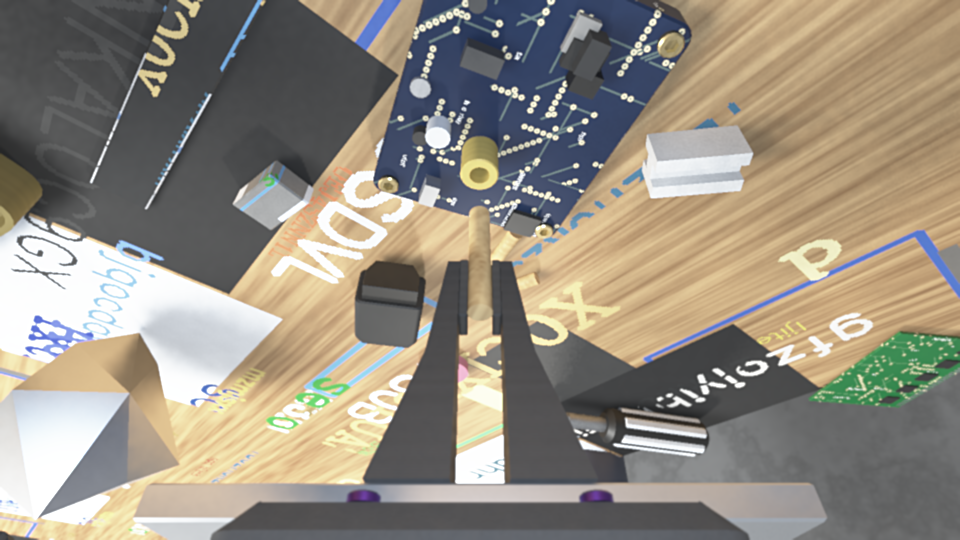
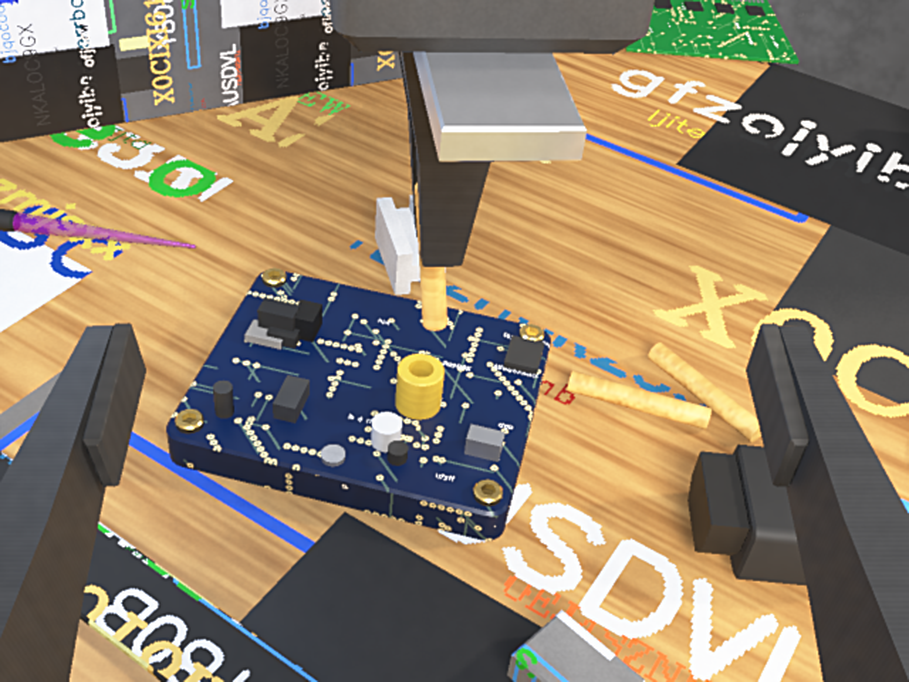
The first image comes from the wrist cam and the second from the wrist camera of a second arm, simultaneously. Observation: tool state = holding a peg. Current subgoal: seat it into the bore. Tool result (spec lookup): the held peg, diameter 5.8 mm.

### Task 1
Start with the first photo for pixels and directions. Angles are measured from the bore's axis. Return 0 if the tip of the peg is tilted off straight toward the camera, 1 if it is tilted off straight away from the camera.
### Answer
1
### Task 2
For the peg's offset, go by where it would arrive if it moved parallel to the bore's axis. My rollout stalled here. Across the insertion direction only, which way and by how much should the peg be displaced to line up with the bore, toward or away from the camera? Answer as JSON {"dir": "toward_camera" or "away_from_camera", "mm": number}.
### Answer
{"dir": "toward_camera", "mm": 2.3}
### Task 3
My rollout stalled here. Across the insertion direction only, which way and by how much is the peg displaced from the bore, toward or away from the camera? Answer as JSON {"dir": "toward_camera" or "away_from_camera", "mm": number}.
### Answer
{"dir": "away_from_camera", "mm": 2.3}
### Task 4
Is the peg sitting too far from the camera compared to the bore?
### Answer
Yes
